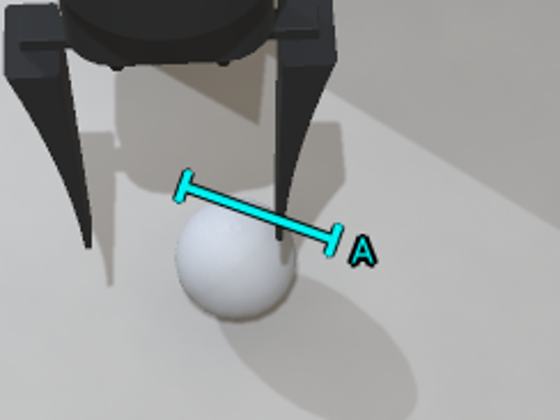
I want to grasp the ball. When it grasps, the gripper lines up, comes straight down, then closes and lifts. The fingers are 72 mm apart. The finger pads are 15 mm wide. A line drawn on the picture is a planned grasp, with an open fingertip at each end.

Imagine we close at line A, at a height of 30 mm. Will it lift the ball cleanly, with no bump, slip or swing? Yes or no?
No
